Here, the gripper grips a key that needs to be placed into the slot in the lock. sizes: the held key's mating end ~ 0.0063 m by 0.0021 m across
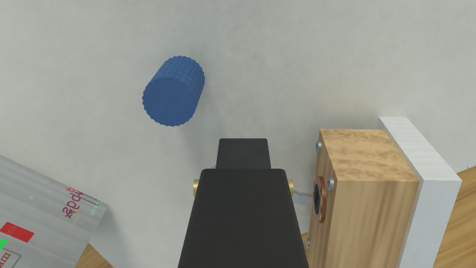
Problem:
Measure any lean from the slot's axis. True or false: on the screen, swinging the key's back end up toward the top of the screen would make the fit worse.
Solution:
True
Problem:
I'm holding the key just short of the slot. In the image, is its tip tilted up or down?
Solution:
Down
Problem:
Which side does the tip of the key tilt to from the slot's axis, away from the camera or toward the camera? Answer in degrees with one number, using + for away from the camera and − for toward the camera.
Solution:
+5
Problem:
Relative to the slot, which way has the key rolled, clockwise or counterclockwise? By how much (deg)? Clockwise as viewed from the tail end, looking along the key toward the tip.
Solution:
Hard to tell from this view: somewhere between 16° clockwise and 14° counterclockwise. I'd look again from closer, or from another side.
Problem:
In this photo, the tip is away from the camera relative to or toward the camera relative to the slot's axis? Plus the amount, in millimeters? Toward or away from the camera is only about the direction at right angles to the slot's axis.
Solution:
Unclear from this view: probably between 2.0 mm toward and 8.0 mm away. I'd look again from closer, or from another side.
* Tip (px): (311, 197)
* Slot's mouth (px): (316, 199)
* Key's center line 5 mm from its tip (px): (299, 196)
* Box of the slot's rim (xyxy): [315, 190, 318, 208]
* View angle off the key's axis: 76°
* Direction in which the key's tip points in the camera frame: [0.99, 0.13, 0.04]
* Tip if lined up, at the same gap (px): (312, 199)
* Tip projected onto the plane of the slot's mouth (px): (316, 198)
